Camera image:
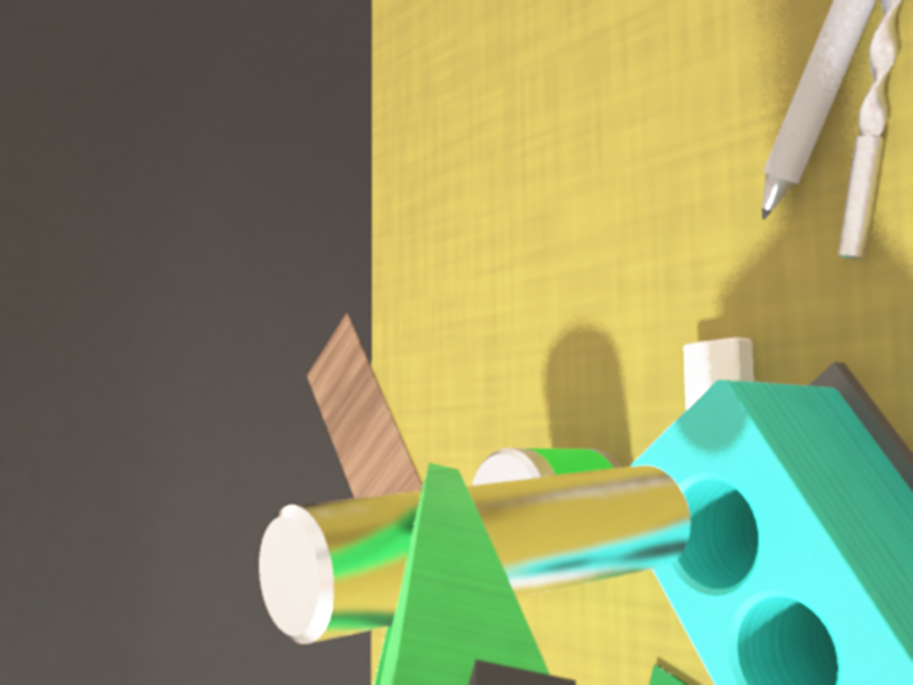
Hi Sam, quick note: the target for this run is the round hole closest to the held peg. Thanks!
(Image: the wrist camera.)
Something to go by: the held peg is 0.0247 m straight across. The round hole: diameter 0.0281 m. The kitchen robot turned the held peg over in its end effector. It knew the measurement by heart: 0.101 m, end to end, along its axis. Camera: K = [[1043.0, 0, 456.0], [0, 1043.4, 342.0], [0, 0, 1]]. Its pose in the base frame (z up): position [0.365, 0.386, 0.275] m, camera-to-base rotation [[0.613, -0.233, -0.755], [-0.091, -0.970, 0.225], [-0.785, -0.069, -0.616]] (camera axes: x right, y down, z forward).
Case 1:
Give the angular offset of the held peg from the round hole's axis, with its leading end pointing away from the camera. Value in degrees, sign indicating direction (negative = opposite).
0
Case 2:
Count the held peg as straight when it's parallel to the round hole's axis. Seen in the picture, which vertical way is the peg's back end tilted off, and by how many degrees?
Down, 4°
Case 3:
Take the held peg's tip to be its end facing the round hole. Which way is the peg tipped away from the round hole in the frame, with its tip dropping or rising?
rising
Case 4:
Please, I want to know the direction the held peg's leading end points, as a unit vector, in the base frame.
[0.00, 0.07, -1.00]
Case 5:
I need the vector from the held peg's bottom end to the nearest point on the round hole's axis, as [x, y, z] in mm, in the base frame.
[-2.8, -5.2, 0.0]
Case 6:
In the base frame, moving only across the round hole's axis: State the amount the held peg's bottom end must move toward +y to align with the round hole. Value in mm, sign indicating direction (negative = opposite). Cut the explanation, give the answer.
-5
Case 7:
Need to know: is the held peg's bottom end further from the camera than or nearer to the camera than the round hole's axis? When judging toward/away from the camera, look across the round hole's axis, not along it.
Nearer
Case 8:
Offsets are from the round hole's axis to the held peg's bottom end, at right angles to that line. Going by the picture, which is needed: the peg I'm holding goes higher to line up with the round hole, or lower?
lower
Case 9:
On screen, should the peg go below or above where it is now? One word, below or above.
below
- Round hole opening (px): (709, 534)
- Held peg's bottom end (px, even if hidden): (653, 515)
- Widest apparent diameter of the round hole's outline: 112 px
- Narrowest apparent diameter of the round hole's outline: 87 px
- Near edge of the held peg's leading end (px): (688, 513)
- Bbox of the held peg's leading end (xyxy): [620, 471, 688, 559]
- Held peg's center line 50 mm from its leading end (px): (498, 541)
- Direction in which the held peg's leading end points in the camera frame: [0.77, 0.00, 0.63]
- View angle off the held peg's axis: 41°
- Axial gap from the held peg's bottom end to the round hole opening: 23 mm
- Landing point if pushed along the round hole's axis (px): (714, 512)
